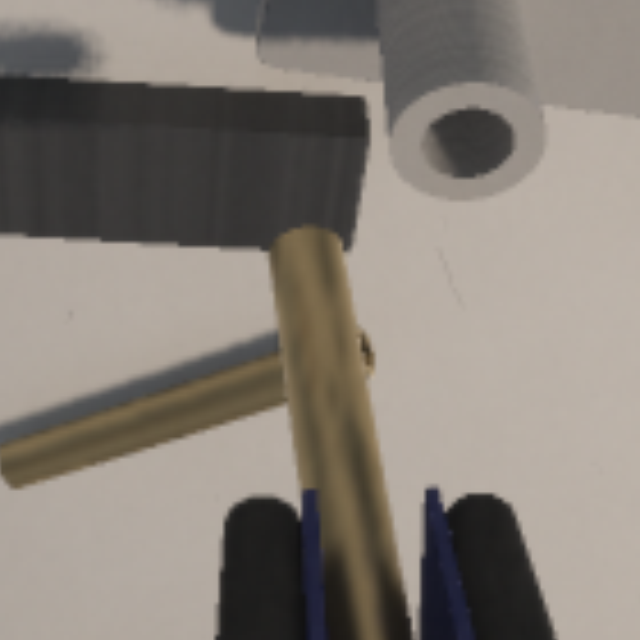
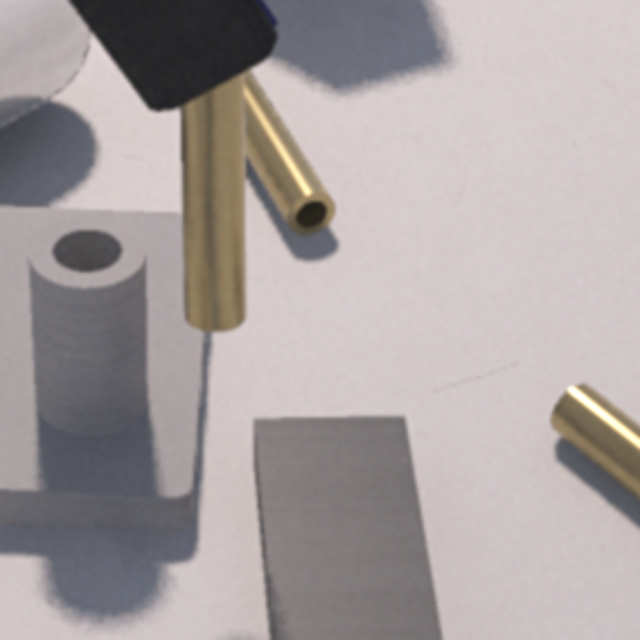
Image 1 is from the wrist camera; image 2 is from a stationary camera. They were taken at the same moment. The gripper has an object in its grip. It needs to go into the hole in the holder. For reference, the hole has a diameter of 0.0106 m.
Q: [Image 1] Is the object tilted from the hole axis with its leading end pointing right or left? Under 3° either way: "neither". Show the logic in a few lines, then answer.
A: Leading end at [305, 253]
50 mm back along its center line: [364, 623]
If it were straight, that would be at [312, 627]
The difference has a component of 51.2 px right
At about 10.33 px/mm, that's 51.2 / 10.33 = 5.0 mm
Its tail end leans asin(5.0 / 50) = 6° that way, so its leading end points left
Answer: left

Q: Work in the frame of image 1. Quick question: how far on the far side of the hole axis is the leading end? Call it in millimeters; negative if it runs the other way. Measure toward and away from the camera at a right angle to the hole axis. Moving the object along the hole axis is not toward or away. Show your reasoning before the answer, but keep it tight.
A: Image 1: leading end at [305, 253], hole at [468, 143]
Image 2: leading end at [215, 315], hole at [87, 250]
Let g be the gap along the axis, d the offset away from image 1's camera, and s the offset to the right in image 1
s ≈ -19.6 mm
In image 1 it looks 10.1 mm out along the axis: 0.68 g + 0.73 d + 0.06 s = 10.1
In image 2 it looks 18.2 mm across the axis (right is positive): 0.99 d - 0.17 s = 18.2
Solving: g = 0.5 mm, d = 15.0 mm
Answer: 15.0
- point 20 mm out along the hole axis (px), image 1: [486, 276]
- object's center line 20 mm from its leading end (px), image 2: [213, 196]
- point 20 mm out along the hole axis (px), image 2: [84, 142]
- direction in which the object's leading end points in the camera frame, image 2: [0.06, 0.88, 0.47]
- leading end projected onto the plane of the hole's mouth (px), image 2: [215, 318]
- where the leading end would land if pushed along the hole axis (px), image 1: [305, 249]

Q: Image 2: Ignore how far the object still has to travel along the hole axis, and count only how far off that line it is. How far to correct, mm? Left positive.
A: 18.7 mm

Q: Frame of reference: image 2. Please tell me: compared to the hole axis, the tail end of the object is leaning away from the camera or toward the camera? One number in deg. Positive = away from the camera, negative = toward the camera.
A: 6

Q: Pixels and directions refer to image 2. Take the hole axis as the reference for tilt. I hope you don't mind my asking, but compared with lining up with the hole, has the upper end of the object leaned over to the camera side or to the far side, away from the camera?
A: Far side
